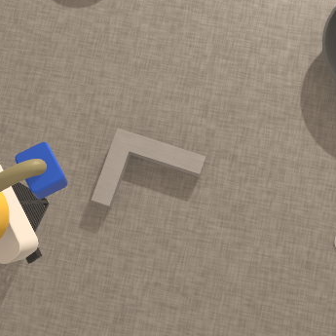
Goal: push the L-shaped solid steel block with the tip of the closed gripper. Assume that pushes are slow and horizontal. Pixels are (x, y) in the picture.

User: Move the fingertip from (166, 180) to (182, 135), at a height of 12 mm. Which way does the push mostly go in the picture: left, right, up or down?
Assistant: up

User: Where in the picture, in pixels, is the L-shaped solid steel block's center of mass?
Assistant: (140, 161)

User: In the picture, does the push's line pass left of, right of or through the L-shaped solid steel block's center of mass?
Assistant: Right of it

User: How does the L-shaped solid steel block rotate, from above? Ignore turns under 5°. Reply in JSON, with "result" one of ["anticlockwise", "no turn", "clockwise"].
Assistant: {"result": "anticlockwise"}
